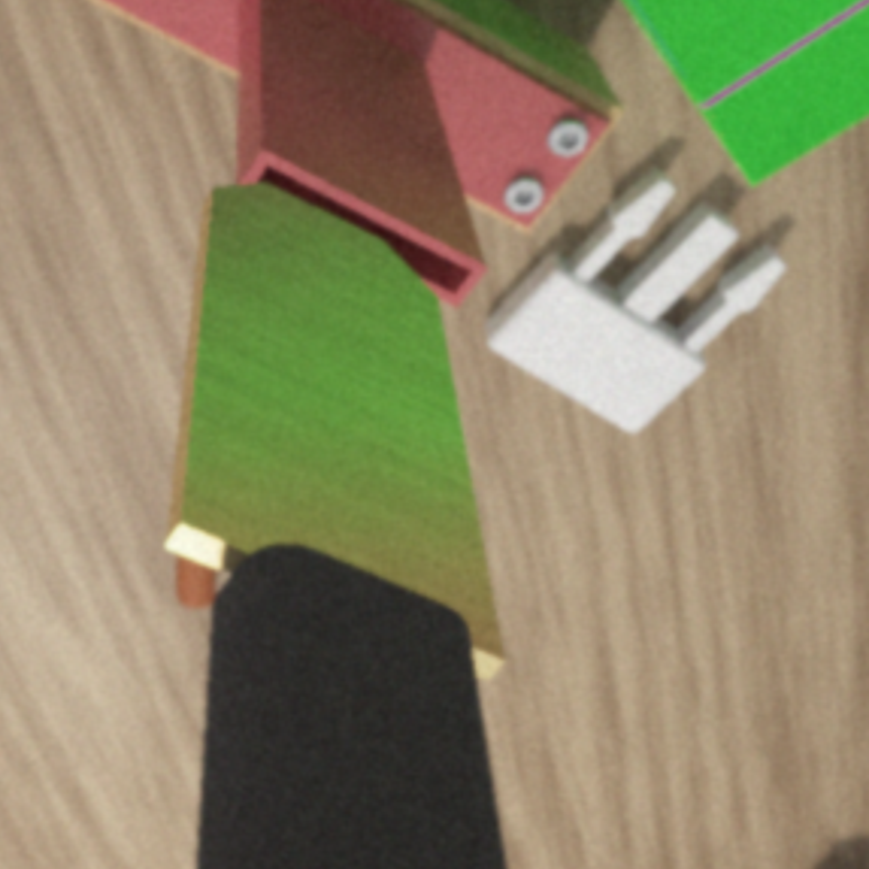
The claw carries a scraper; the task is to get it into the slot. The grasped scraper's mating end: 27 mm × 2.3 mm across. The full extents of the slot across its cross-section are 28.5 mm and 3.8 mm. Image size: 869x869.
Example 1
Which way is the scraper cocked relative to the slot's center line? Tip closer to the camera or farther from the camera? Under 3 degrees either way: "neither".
neither
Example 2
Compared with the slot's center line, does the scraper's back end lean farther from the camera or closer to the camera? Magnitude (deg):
0 degrees
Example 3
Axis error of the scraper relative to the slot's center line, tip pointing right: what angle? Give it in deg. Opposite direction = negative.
1
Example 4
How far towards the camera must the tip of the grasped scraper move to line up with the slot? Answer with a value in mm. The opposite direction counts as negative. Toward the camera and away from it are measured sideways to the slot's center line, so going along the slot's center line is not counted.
-7.5
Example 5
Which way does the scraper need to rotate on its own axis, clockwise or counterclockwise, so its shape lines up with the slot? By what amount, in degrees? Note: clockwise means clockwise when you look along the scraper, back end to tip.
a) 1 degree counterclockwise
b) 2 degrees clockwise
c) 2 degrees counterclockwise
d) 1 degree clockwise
b
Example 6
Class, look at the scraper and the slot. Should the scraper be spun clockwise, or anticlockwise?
clockwise
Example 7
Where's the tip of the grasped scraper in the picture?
(320, 215)
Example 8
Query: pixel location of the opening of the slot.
(363, 231)
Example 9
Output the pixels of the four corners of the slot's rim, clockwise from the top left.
(267, 164), (472, 271), (454, 294), (250, 190)
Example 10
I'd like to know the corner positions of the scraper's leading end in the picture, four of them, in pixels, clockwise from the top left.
(265, 182), (380, 239), (374, 247), (260, 191)
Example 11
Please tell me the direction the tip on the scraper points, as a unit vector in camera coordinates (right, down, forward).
[0.04, -0.56, 0.83]
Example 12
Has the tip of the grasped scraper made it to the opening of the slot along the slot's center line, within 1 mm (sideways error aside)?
no
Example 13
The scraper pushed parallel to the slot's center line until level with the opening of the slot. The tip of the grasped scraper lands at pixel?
(317, 180)
